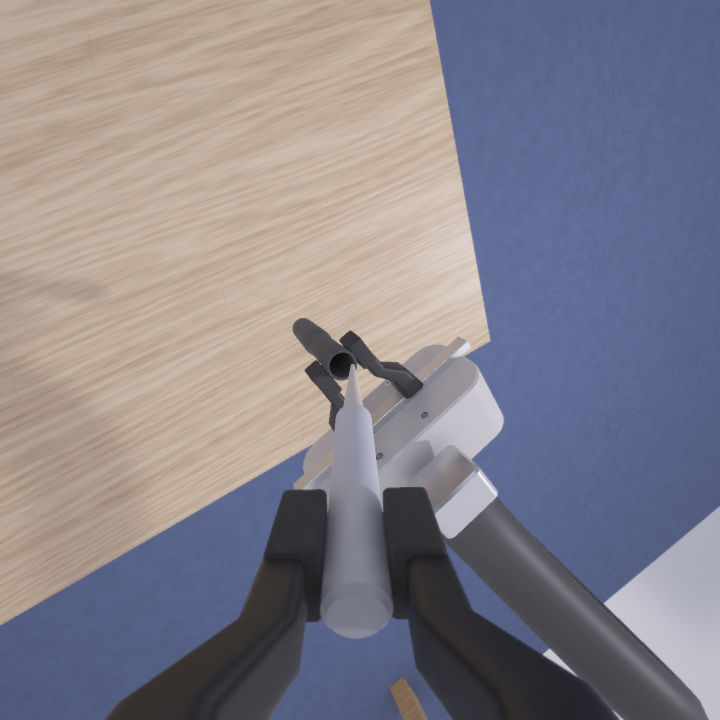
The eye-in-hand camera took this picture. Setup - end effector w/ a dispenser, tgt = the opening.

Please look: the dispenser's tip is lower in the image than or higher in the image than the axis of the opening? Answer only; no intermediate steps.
higher

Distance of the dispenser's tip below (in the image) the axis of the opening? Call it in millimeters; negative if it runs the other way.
-4.7

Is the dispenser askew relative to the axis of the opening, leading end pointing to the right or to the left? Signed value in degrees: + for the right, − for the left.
+14

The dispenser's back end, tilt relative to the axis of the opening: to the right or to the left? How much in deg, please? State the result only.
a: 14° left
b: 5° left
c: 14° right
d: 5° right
a

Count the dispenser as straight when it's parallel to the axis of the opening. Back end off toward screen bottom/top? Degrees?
Toward screen bottom, 6°

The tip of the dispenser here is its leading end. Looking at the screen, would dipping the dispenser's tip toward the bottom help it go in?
Yes

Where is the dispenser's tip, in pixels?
(352, 365)

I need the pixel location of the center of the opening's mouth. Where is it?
(342, 365)

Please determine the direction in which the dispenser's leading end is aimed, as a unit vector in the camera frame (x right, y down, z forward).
[-0.02, -0.31, 0.95]

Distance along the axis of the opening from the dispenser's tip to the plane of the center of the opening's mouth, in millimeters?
21.8 mm

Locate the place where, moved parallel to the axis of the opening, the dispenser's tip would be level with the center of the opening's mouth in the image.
(341, 356)
